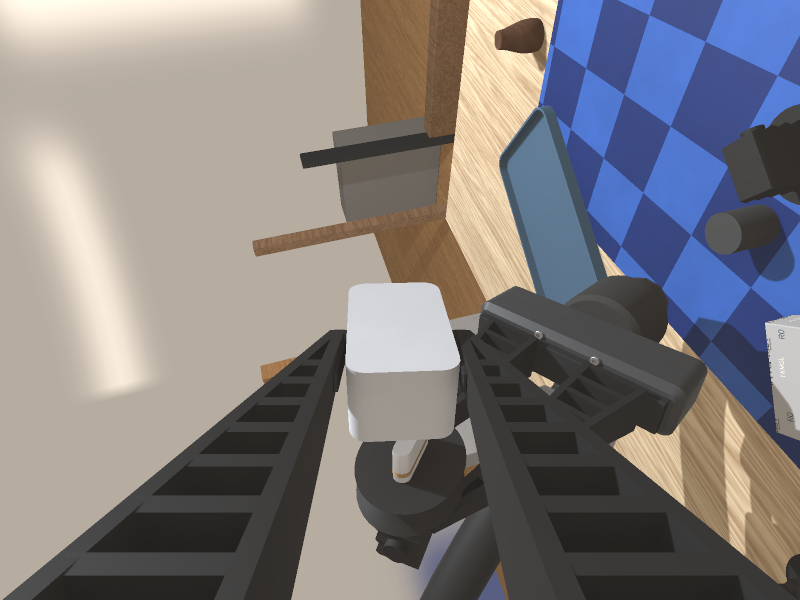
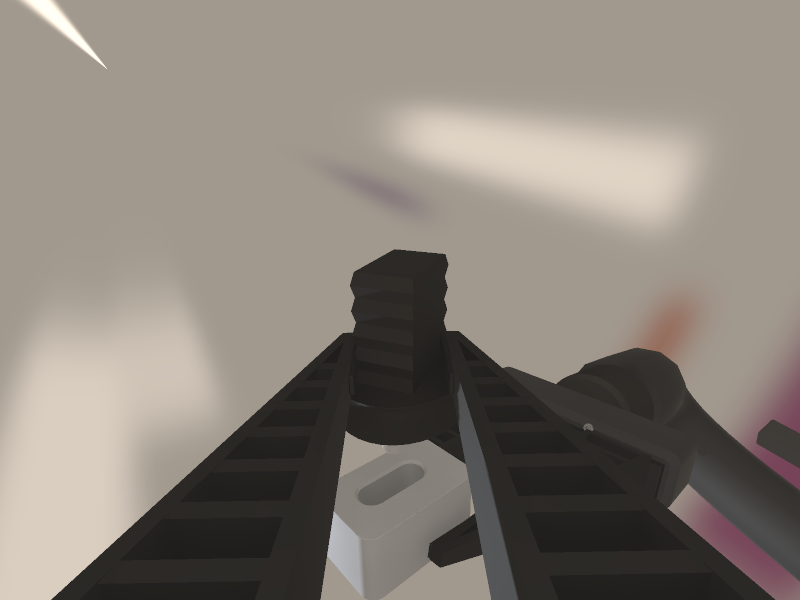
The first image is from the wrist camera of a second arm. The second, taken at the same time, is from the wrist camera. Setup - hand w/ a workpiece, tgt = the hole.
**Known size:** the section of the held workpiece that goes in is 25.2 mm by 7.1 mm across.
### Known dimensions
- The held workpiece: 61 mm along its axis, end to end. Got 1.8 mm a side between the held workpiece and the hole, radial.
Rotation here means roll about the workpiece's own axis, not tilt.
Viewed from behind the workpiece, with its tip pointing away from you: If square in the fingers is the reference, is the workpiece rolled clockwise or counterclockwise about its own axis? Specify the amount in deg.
23° clockwise
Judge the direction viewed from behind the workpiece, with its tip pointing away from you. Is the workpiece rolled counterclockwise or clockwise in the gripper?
clockwise
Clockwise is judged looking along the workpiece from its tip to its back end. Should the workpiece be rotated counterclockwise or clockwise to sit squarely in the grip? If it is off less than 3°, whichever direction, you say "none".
clockwise
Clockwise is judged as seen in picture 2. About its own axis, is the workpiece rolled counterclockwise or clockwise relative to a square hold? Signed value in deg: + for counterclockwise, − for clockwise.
-23
